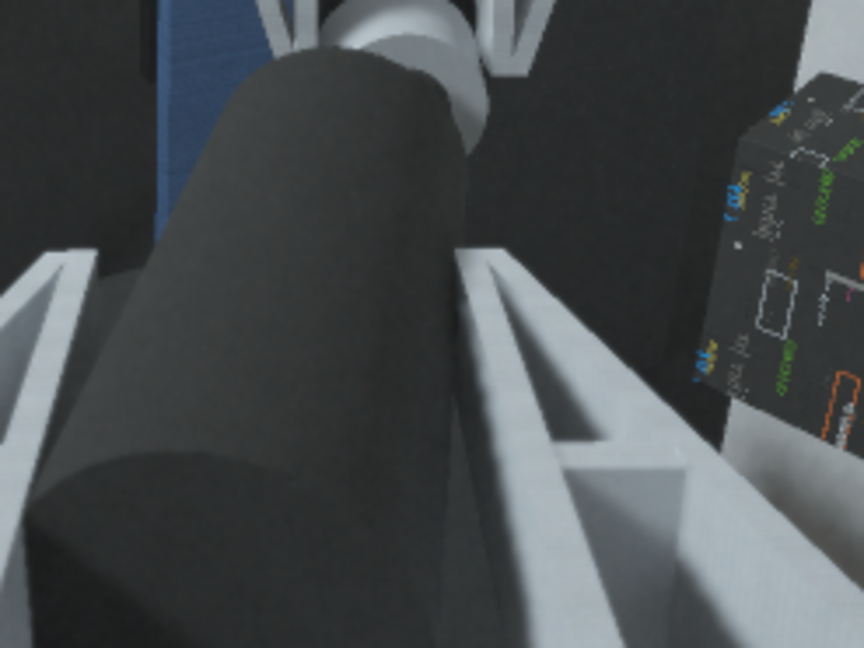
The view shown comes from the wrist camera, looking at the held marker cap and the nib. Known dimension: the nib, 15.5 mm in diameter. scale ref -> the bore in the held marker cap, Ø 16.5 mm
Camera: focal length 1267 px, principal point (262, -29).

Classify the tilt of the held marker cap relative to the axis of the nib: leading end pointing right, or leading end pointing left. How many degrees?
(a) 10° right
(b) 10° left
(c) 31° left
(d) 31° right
a
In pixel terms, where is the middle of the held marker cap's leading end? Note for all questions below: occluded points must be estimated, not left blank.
(338, 163)
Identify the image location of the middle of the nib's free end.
(413, 146)
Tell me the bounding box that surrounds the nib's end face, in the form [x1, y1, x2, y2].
[385, 120, 442, 172]
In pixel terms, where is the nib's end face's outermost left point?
(385, 151)
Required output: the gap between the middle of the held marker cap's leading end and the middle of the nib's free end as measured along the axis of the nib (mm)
1.8 mm
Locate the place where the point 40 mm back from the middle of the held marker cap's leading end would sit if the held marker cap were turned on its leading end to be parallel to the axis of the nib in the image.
(376, 535)
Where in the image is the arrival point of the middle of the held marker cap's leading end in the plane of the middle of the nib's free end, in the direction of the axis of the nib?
(337, 153)
